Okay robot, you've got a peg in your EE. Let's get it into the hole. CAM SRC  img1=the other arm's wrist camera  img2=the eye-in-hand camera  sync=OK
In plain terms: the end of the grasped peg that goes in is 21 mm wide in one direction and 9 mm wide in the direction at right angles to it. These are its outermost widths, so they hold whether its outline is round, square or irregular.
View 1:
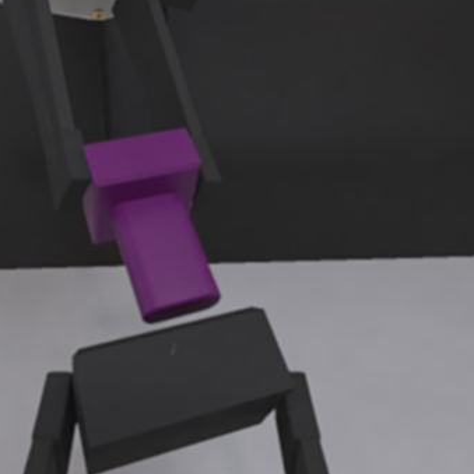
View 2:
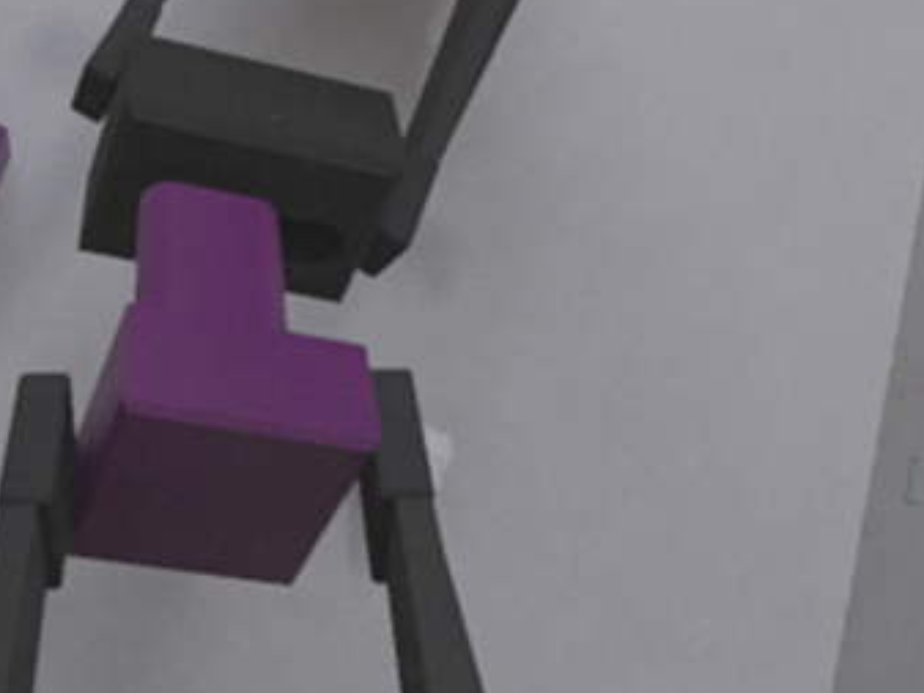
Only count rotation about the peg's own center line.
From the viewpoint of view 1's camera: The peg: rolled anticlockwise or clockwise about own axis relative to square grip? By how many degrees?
Anticlockwise, 17°
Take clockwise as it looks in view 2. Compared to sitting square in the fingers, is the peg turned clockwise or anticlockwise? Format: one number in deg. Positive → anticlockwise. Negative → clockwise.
-17
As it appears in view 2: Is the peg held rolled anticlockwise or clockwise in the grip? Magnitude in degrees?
Clockwise, 17°
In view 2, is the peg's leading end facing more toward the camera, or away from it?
Away
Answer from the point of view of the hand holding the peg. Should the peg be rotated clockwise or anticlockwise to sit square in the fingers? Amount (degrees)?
Anticlockwise, 17°
